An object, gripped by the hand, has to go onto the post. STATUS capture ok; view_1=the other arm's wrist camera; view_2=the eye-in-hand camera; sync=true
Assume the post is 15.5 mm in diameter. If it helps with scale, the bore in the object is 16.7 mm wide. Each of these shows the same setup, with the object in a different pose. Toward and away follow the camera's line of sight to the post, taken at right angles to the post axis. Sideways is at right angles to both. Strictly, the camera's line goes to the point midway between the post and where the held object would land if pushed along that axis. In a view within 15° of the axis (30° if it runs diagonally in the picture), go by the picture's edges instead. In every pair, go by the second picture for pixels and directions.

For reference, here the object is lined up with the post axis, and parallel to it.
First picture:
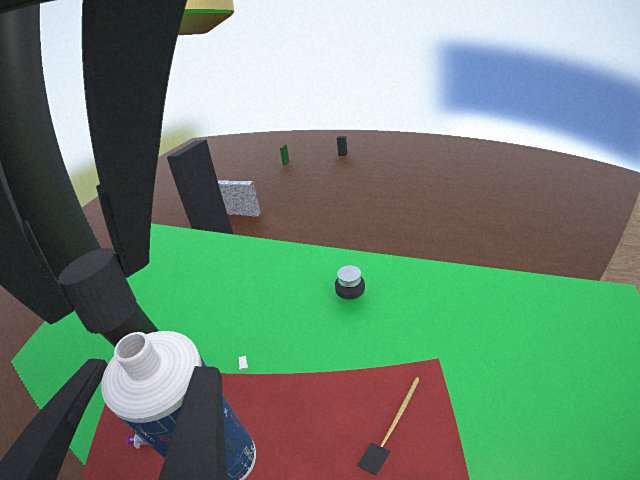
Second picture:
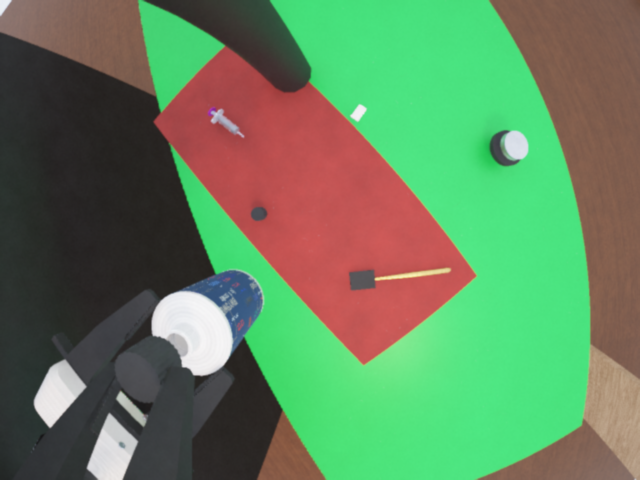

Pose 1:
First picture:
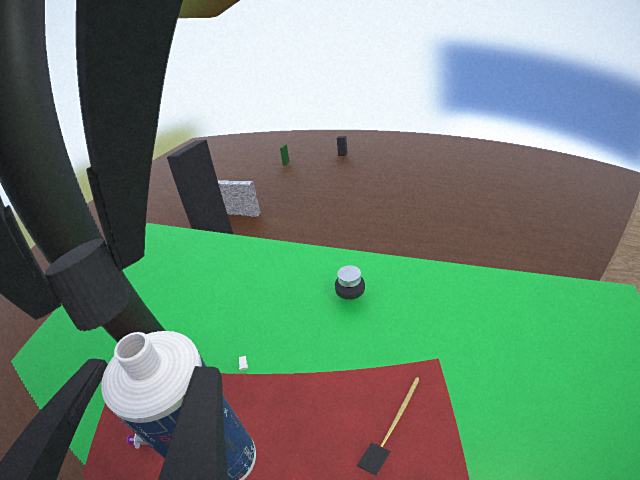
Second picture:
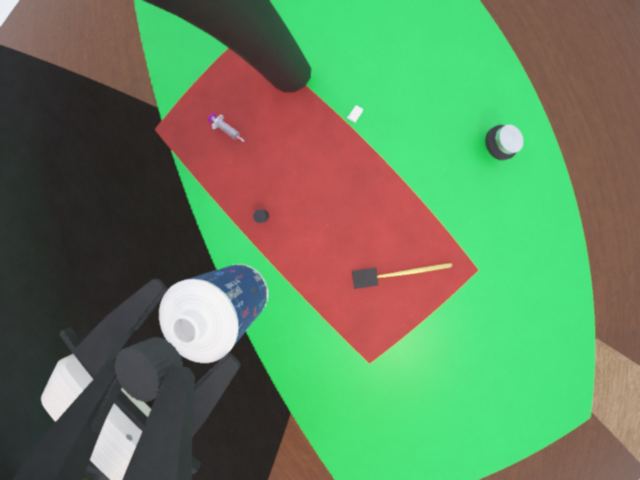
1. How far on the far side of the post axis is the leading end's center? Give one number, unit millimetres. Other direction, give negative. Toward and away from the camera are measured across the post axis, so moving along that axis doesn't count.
5
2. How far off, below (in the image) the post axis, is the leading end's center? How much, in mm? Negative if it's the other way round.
5
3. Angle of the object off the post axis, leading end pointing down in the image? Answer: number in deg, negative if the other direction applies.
5
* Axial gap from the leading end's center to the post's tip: 22 mm
